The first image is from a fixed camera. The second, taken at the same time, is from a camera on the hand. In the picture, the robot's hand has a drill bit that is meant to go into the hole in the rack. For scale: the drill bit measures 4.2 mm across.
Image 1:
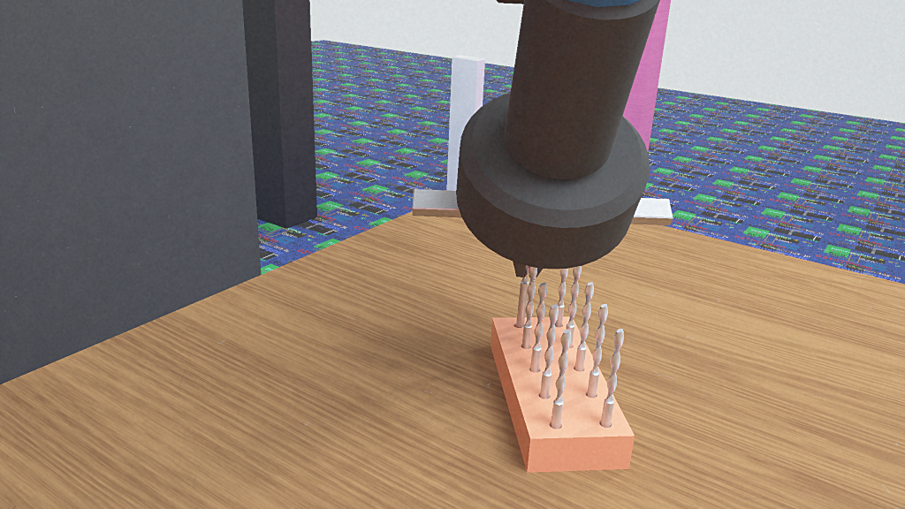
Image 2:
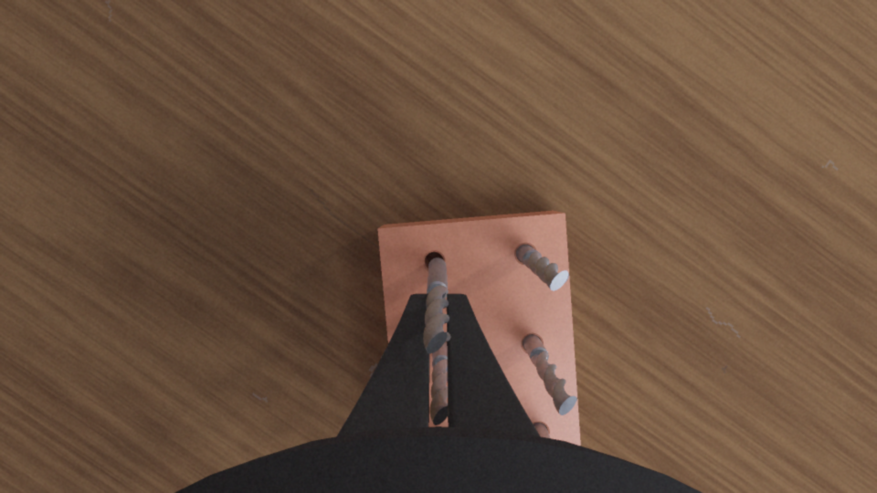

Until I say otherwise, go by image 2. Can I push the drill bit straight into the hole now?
No. Tilt the drill bit's rear end 4 deg up in the image, pivoting on its leading end. Shift the drill bit 1 mm left and 1 mm up in the image. Then push it straight in.
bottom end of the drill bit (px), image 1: (519, 326)
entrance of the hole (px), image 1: (518, 325)
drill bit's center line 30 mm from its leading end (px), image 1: (525, 276)
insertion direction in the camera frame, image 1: [-0.04, 0.92, 0.39]
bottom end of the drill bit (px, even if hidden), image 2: (437, 266)
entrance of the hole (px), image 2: (434, 261)
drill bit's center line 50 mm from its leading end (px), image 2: (437, 323)
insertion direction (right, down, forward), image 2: [0.01, -0.09, 1.00]
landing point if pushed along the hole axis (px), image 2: (437, 266)
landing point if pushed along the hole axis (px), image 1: (519, 326)
